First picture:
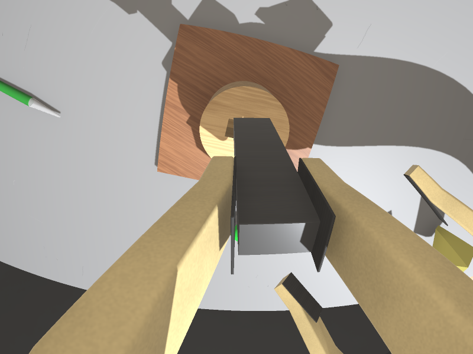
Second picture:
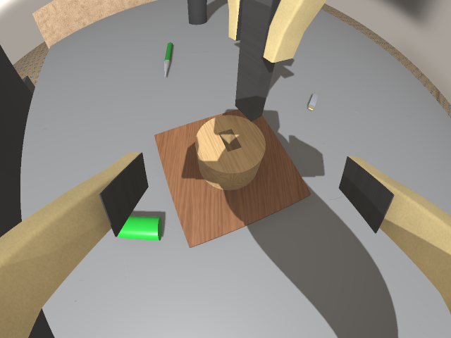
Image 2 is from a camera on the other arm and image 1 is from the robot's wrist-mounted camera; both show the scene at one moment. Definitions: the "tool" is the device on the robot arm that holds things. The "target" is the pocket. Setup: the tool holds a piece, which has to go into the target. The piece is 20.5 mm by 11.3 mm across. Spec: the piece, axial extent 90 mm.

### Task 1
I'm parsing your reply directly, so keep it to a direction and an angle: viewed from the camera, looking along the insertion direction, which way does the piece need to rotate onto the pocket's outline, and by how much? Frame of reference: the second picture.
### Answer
clockwise 12.7°
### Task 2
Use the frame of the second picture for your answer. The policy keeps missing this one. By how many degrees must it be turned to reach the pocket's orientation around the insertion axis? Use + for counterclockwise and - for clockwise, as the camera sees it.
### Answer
-12.7°
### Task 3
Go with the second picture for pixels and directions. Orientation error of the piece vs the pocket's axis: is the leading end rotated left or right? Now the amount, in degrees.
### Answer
Right, 0.9°
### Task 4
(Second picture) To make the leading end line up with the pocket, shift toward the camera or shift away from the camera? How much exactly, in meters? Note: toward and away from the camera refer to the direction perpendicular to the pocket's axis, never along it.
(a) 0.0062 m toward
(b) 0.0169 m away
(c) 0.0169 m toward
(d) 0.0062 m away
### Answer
a
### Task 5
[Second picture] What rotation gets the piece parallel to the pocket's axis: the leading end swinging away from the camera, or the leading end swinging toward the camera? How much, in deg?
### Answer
Toward, 2.5°
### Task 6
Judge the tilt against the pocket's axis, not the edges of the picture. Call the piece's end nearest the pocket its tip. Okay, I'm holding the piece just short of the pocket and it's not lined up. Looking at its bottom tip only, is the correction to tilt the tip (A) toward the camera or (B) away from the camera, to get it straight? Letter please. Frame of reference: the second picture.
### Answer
A
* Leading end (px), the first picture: (251, 127)
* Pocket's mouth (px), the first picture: (242, 130)
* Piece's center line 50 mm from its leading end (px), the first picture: (261, 167)
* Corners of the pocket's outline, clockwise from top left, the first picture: (228, 118), (260, 125), (255, 143), (224, 136)
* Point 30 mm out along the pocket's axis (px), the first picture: (243, 145)
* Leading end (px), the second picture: (248, 110)
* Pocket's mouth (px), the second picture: (229, 139)
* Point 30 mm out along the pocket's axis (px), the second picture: (231, 118)
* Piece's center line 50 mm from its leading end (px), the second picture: (256, 59)
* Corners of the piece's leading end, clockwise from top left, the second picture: (235, 105), (245, 100), (261, 116), (251, 122)
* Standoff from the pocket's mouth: 0.0354 m
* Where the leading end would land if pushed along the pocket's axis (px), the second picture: (243, 136)
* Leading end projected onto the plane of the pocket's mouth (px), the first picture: (248, 113)
